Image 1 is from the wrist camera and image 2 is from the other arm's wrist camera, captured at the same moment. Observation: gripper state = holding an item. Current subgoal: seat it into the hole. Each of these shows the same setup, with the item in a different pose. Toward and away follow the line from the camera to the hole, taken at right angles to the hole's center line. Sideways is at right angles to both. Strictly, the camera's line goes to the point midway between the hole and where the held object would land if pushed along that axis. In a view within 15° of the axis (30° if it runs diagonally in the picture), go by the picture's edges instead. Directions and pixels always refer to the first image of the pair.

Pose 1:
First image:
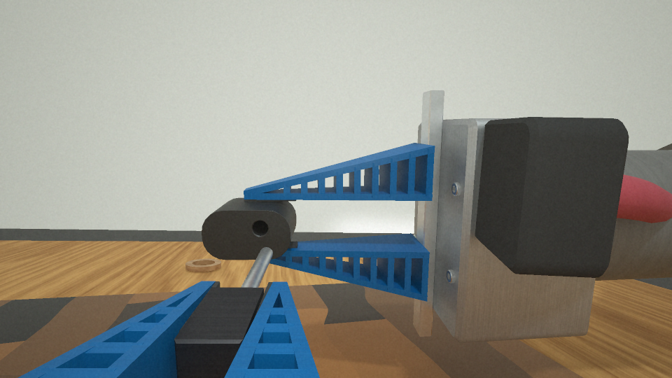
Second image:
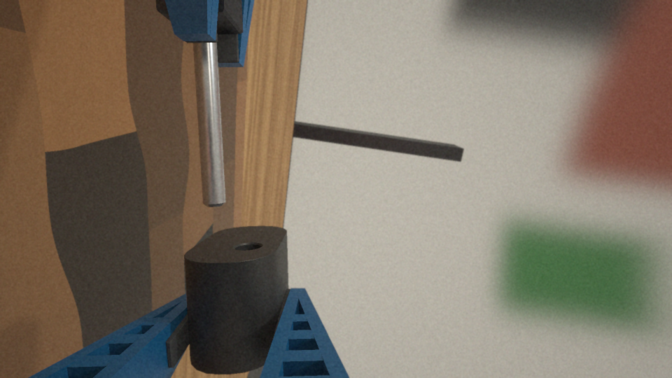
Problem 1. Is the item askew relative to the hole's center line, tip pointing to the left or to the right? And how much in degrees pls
0 degrees
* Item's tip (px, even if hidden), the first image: x=266, y=252
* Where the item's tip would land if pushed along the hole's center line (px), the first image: x=271, y=242

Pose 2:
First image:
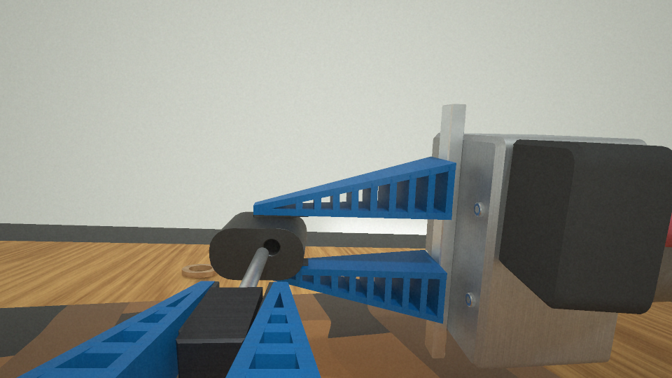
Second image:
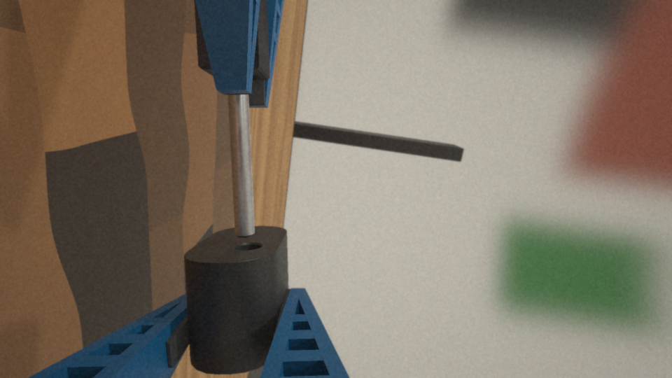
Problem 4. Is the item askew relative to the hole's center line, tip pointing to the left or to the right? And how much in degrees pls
1 degree left
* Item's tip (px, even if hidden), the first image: x=262, y=252
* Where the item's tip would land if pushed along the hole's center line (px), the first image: x=263, y=251
